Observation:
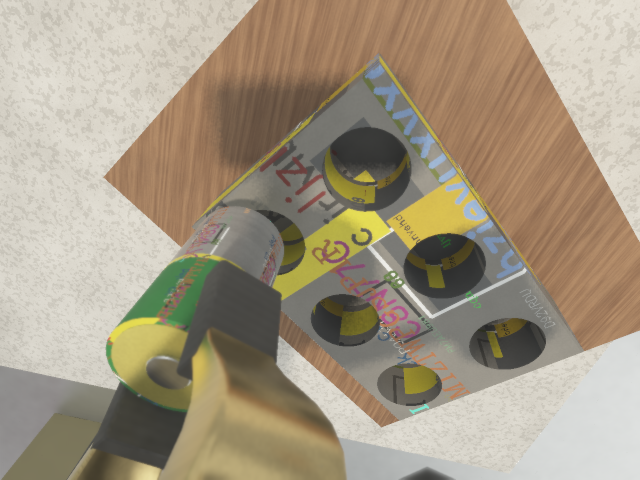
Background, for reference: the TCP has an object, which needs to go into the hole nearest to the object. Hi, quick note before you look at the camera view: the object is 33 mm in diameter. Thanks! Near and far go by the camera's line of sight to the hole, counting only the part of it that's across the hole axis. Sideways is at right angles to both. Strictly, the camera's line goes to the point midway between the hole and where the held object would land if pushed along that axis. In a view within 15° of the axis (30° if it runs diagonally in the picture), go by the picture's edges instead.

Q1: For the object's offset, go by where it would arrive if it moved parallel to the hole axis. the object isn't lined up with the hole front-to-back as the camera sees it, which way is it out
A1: forward, toward the camera
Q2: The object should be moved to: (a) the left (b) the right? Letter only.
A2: b
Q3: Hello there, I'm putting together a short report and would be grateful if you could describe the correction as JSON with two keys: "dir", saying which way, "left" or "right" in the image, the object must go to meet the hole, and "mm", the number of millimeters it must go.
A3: {"dir": "right", "mm": 9.0}
